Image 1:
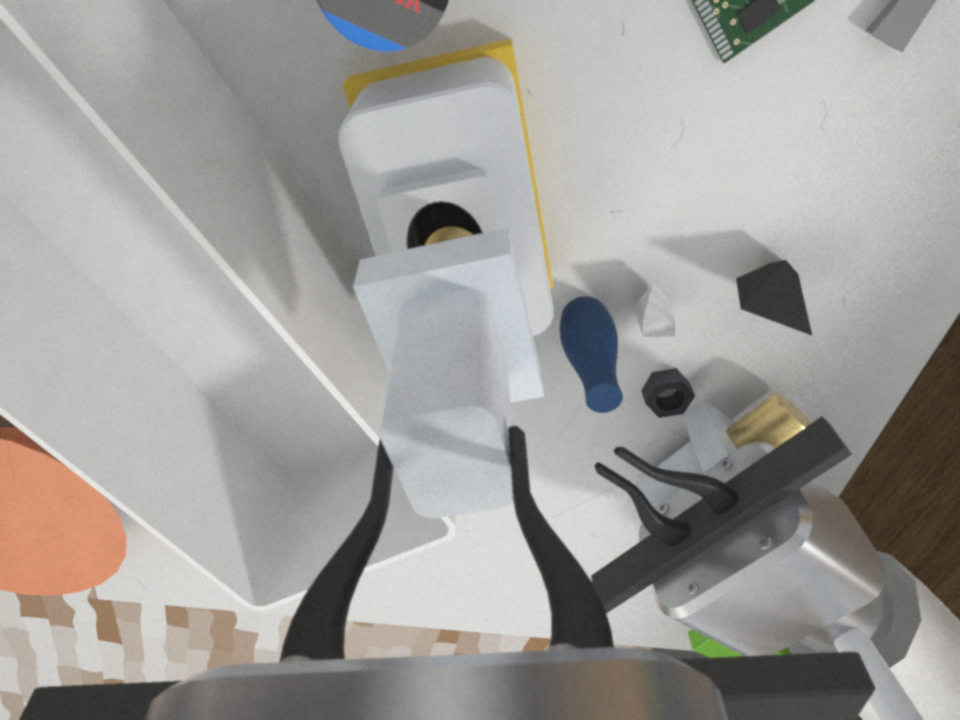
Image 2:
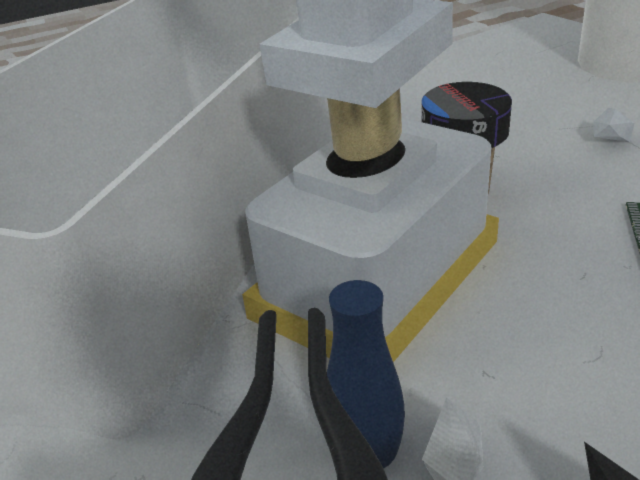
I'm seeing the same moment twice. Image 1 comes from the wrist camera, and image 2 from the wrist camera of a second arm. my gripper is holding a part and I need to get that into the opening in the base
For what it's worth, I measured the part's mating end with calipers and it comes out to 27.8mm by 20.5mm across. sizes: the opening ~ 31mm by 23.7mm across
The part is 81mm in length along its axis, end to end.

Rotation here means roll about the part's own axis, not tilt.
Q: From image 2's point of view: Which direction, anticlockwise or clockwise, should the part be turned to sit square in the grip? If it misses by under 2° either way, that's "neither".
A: Clockwise
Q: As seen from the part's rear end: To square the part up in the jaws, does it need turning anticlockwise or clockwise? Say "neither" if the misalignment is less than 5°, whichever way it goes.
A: Clockwise
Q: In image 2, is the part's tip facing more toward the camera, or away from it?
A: Away
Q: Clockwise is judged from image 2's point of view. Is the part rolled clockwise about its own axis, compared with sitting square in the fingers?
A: No
